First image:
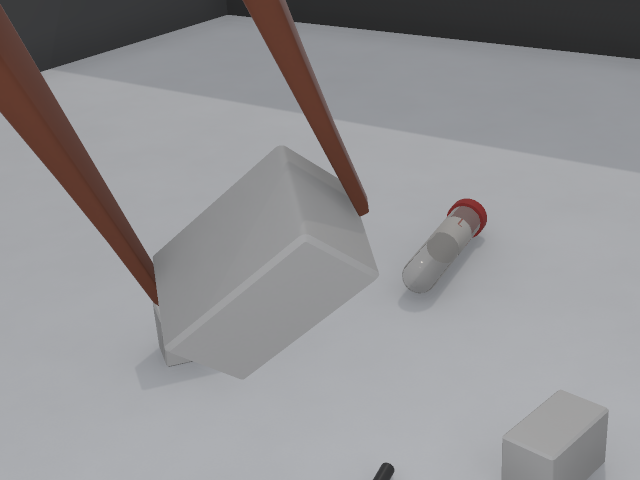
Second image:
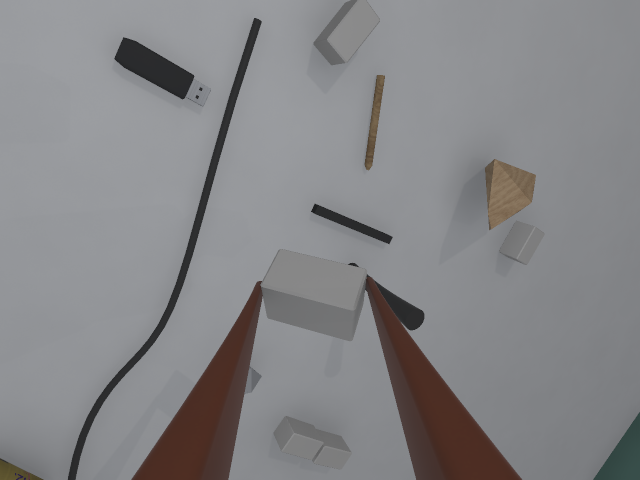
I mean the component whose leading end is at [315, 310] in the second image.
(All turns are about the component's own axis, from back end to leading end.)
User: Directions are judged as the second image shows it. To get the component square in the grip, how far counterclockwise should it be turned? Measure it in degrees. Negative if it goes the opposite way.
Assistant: 20
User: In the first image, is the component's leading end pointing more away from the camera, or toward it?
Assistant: Toward
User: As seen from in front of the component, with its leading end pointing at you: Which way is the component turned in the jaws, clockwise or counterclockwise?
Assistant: Counterclockwise
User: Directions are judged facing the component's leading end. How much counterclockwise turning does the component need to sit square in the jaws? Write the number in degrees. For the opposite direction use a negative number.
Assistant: -20
